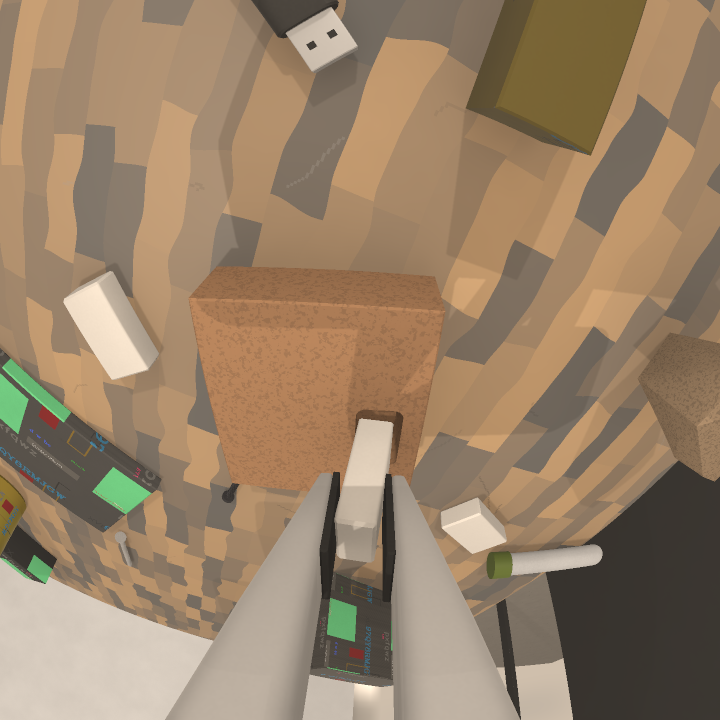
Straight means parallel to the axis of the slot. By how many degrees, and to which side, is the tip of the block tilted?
7° to the right
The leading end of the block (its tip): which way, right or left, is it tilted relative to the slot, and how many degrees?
Right, 7°
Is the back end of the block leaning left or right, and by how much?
Left, 7°
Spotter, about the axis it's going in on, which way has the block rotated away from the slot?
Counterclockwise
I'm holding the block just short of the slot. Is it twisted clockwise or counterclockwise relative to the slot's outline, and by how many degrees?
Counterclockwise, 2 degrees.
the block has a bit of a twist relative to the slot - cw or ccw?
ccw
